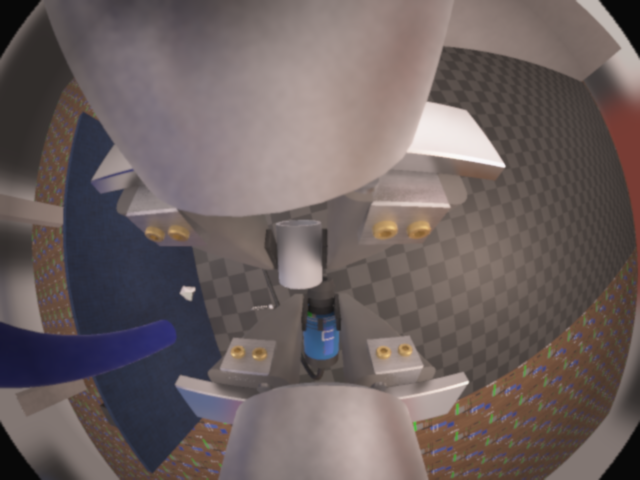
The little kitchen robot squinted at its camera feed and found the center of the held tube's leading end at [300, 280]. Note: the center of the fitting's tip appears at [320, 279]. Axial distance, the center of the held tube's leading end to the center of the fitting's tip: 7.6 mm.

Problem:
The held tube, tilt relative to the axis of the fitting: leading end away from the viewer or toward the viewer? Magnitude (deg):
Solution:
2° away
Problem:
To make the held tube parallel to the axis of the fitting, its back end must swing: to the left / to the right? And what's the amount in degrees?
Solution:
0°
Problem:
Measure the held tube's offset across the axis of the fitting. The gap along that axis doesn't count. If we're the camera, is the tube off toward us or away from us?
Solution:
toward us
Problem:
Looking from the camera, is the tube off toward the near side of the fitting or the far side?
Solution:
Near side
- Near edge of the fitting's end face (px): [321, 283]
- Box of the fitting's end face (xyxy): [309, 275, 331, 283]
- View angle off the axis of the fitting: 70°
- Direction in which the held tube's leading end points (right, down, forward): [0.01, 0.98, 0.21]
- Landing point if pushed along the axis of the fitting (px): [301, 294]
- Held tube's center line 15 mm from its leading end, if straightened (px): [299, 251]
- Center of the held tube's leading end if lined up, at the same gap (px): [320, 267]
